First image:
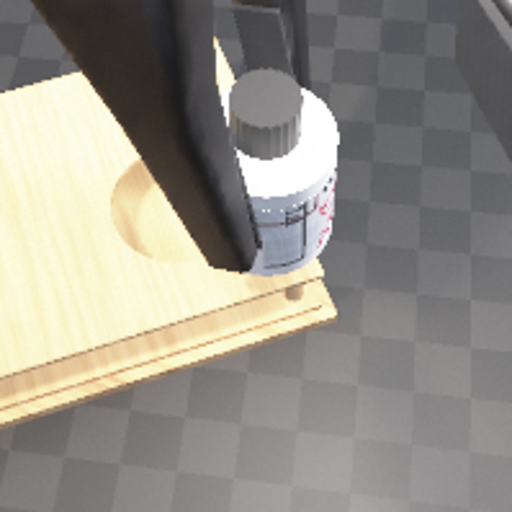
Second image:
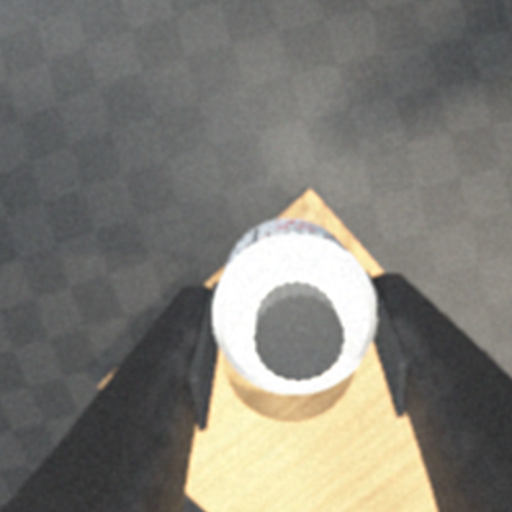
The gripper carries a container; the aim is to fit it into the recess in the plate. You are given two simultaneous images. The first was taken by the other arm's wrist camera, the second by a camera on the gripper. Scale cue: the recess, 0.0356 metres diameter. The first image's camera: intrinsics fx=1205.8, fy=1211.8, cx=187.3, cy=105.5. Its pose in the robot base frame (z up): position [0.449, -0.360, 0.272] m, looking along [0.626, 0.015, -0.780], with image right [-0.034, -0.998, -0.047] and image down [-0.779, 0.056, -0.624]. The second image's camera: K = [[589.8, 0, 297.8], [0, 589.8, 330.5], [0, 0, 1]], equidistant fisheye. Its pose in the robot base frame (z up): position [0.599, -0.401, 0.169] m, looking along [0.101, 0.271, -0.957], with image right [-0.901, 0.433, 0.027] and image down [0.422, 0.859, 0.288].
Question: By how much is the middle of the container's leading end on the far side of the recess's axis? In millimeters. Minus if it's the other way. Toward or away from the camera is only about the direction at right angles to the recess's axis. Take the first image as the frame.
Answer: -10

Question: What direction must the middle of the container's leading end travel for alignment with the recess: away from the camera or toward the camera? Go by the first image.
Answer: away

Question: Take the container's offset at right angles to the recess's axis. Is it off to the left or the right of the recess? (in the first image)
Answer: right

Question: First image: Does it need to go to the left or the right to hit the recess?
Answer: left

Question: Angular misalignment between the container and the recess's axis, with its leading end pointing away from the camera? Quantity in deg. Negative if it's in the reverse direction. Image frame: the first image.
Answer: +1

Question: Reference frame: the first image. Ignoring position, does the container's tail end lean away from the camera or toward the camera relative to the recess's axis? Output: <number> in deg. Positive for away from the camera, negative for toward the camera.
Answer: -1
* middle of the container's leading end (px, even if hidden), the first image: [266, 223]
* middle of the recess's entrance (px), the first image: [180, 202]
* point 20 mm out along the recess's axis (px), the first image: [176, 155]
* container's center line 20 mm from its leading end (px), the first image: [266, 177]
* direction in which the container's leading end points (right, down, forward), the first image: [0.05, 0.61, 0.79]
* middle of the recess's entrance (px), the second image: [290, 362]
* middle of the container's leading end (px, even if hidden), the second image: [289, 280]
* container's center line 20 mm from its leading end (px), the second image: [292, 298]
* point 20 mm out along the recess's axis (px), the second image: [291, 391]
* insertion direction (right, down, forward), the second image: [-0.03, -0.29, 0.96]
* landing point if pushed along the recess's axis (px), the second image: [289, 277]
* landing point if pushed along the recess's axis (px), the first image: [266, 230]

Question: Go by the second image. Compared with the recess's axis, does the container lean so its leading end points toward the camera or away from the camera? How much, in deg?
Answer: 0°
